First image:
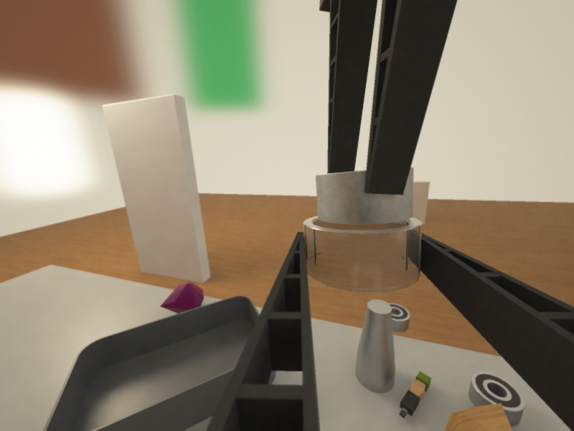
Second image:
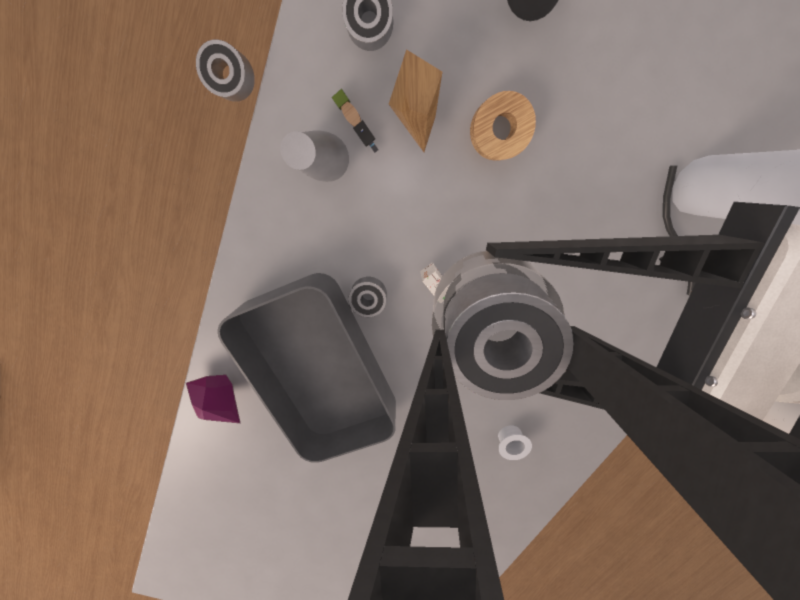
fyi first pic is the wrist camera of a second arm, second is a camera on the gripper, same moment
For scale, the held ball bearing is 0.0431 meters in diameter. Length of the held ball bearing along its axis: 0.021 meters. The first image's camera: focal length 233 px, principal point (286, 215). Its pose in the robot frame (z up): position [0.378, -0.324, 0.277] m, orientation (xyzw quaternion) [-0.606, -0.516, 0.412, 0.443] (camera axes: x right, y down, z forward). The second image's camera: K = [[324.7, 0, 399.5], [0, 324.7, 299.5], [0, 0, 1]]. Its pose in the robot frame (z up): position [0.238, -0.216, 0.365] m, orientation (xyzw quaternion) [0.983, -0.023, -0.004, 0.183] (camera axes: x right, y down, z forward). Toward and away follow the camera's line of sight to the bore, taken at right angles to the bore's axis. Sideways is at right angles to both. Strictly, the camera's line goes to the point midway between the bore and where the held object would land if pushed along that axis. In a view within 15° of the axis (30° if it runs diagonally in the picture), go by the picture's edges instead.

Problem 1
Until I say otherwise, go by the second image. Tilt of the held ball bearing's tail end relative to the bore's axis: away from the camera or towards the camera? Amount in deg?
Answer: away, 1°

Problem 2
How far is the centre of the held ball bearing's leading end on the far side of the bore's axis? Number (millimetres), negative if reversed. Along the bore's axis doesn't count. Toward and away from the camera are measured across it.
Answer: -1.8

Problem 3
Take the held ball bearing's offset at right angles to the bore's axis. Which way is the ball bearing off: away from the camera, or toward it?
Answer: toward
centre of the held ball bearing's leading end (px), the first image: (362, 215)
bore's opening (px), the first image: (358, 220)
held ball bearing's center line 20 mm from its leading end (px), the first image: (361, 173)
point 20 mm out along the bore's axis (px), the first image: (357, 178)
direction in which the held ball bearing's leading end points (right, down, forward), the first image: [0.08, 0.99, 0.15]
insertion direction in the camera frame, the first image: [0.05, 0.99, 0.15]
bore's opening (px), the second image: (496, 326)
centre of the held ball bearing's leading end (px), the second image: (498, 323)
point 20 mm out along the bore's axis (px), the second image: (504, 350)
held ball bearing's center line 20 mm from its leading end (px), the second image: (507, 349)
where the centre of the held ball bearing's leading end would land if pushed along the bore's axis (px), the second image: (497, 321)
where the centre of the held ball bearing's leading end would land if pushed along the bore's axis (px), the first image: (362, 220)

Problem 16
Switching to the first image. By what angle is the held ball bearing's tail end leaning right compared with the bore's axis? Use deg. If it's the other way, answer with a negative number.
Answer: -1

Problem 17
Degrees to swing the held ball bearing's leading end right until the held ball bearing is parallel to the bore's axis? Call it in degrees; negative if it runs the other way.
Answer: -1
